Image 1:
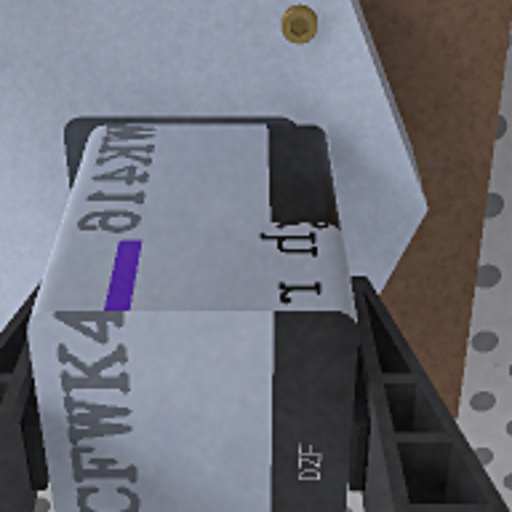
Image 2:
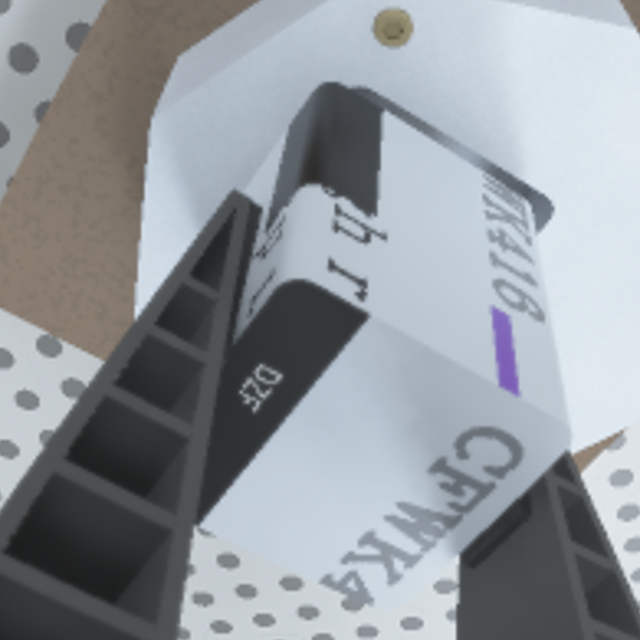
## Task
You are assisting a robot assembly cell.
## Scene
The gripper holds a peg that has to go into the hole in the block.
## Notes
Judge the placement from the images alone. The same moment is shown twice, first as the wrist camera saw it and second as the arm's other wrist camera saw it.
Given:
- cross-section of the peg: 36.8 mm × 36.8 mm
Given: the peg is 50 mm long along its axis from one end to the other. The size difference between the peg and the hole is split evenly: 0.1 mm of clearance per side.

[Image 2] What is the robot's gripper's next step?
Shift the peg 3.9 mm right and 2.1 mm away from the camera. Then guide it straight in.
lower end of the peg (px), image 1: (210, 231)
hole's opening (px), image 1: (185, 222)
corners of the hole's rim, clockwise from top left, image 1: (61, 116), (300, 116), (296, 316), (85, 314)
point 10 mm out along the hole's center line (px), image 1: (180, 253)
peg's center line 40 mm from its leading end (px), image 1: (200, 387)
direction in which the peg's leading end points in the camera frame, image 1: [0.02, -0.55, 0.84]
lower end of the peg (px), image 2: (363, 235)
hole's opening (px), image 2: (390, 235)
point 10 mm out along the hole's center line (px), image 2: (390, 272)
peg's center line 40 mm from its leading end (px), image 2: (351, 410)
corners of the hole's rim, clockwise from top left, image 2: (352, 78), (562, 205), (422, 369), (223, 265)
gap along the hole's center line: 3.5 mm
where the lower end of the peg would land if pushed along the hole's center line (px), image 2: (364, 223)
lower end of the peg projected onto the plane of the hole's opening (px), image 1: (212, 220)

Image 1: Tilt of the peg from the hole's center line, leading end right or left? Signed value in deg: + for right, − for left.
-2

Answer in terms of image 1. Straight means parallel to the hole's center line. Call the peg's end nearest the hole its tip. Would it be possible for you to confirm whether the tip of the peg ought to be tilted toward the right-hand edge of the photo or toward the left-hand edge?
It ought to be tilted toward the right-hand edge.
